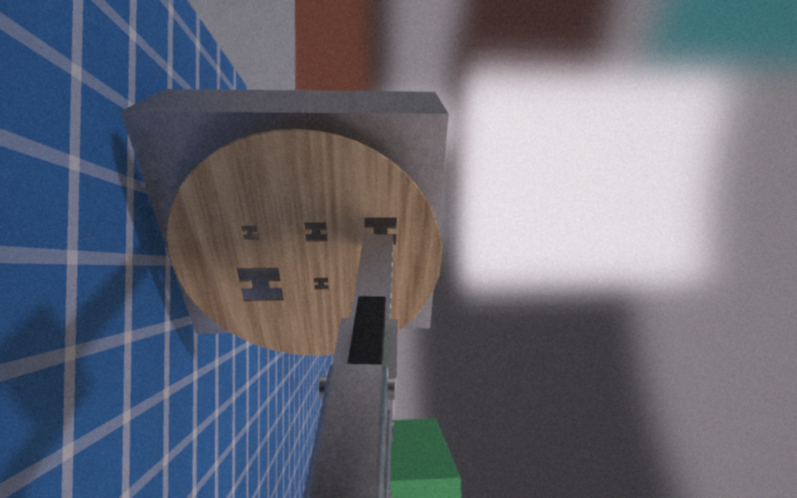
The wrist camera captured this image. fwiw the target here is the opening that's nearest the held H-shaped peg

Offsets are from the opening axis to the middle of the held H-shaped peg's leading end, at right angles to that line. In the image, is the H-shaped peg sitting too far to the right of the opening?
No

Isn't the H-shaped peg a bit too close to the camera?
No

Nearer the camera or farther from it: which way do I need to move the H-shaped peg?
Nearer the camera.

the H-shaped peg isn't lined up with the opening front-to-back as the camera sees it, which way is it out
back, away from the camera

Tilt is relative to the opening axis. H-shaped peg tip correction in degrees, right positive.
-4

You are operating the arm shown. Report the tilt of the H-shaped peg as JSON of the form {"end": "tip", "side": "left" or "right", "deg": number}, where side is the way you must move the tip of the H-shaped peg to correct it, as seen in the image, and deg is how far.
{"end": "tip", "side": "left", "deg": 4}
